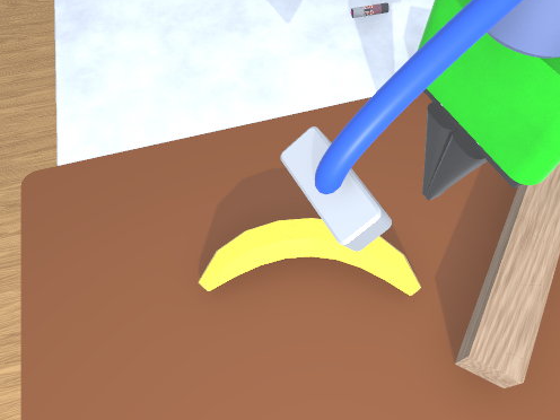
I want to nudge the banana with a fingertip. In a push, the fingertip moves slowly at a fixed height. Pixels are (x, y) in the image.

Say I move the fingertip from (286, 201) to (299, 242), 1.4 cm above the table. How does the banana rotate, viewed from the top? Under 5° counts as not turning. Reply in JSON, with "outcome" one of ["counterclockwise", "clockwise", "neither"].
{"outcome": "counterclockwise"}
